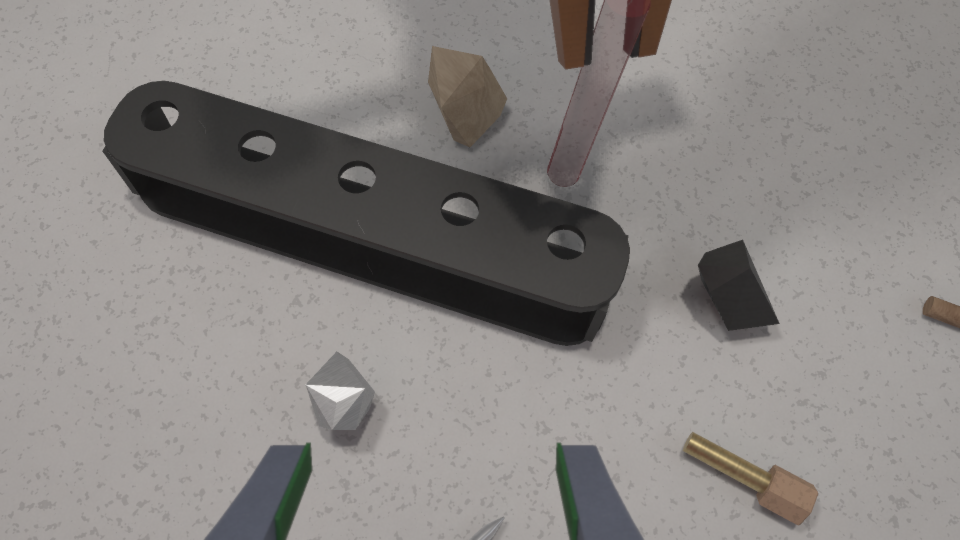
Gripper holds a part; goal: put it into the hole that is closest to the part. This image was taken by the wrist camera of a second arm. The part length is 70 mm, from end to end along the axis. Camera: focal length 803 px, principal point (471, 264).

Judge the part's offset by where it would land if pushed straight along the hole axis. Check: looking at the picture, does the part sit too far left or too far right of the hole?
Too far left

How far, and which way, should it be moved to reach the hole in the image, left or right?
6 mm right

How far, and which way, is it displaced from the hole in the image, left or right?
6 mm left

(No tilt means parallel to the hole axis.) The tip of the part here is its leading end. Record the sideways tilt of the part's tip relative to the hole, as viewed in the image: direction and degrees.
Left, 4°

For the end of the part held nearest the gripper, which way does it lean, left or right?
right

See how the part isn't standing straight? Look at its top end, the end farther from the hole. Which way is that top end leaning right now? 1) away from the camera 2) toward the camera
1

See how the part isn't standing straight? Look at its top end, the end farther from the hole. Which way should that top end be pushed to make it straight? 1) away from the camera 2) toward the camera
2

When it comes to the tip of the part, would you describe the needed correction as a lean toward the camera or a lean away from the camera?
Away

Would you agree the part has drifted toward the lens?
No
